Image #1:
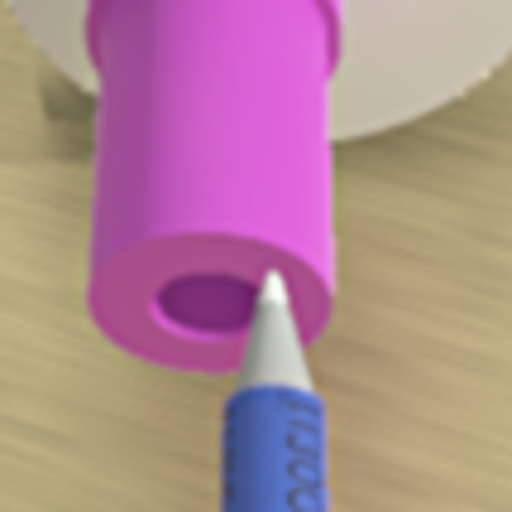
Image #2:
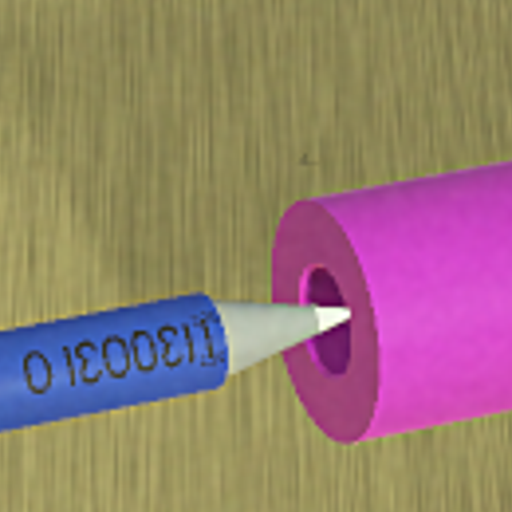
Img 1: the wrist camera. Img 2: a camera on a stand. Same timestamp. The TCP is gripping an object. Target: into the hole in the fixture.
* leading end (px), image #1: [272, 276]
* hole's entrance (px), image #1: [210, 307]
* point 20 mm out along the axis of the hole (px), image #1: [207, 473]
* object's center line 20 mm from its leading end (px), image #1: [273, 449]
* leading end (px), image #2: [347, 313]
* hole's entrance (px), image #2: [324, 322]
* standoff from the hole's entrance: 2 mm
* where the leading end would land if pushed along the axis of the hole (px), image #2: [363, 310]
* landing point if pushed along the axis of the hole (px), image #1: [272, 261]

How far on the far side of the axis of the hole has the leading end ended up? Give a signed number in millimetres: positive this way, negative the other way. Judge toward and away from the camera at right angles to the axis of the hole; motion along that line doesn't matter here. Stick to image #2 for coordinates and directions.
-10

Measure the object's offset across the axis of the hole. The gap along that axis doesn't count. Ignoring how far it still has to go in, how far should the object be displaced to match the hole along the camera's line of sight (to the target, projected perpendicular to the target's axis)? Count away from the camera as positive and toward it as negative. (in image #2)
+10 mm

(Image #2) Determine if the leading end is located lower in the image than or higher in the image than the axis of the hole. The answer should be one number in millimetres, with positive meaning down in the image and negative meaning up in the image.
0

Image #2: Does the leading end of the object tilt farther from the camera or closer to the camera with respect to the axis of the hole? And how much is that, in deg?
0 degrees

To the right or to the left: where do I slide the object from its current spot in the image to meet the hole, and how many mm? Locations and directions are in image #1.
To the left, 6 mm

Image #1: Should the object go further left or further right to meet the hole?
left
